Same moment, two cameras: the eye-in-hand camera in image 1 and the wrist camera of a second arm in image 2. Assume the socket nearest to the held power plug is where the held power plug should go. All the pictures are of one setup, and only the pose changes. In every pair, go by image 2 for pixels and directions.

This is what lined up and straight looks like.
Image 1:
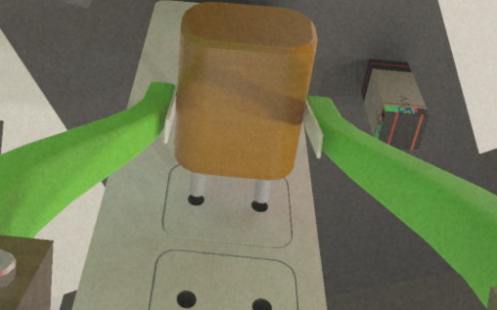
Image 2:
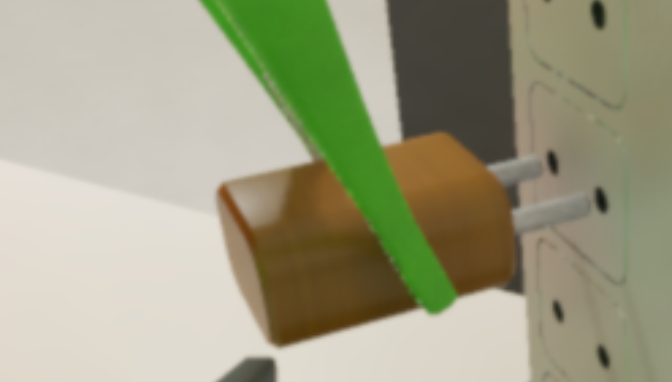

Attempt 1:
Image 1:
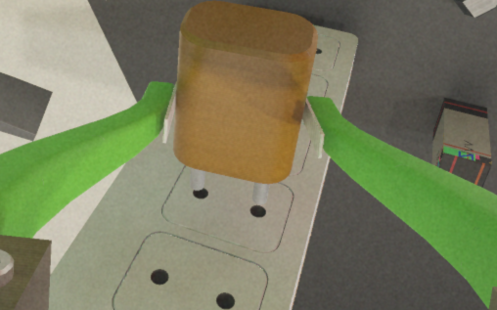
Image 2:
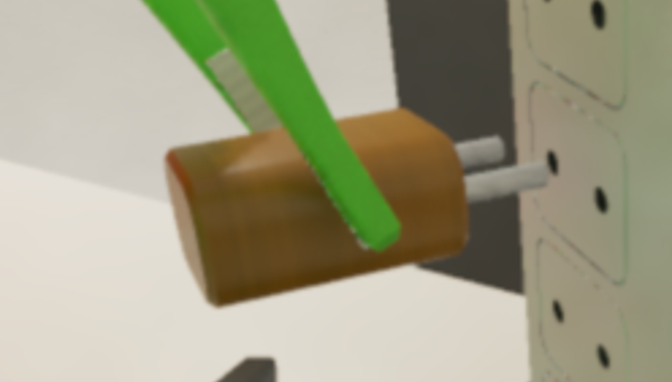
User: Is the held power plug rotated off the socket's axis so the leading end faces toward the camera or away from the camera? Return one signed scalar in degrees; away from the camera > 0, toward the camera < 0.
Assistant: 0.0
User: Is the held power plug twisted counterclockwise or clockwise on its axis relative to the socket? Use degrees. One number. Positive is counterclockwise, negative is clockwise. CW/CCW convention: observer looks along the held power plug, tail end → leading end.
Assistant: +7.0
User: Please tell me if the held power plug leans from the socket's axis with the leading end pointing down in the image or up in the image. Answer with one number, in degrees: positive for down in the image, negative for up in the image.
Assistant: +2.1
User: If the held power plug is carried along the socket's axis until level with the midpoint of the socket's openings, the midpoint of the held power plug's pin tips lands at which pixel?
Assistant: [573, 148]
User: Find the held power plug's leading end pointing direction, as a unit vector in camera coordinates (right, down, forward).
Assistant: [0.91, -0.22, 0.35]

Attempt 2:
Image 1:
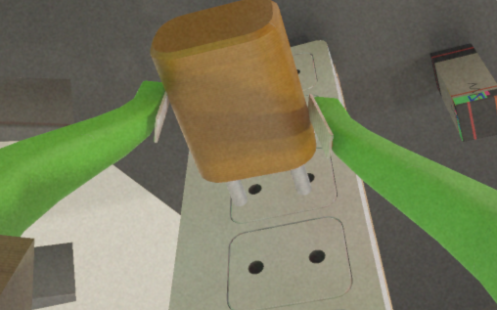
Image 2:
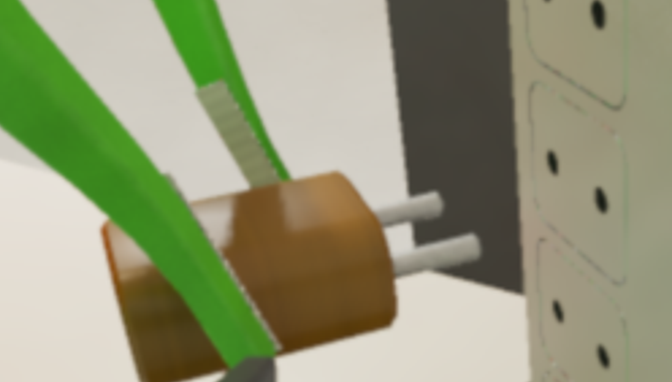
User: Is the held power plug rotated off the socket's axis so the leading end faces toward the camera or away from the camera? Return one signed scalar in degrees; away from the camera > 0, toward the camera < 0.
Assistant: -1.9
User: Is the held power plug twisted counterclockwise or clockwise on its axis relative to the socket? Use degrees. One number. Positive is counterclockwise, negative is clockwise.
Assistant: 0.0
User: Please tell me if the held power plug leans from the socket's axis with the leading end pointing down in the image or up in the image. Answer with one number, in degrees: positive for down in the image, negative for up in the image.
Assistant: +0.9
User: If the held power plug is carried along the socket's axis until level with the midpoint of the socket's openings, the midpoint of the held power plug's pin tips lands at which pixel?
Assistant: [569, 195]
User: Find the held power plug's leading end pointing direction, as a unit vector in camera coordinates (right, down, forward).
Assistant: [0.91, -0.24, 0.32]
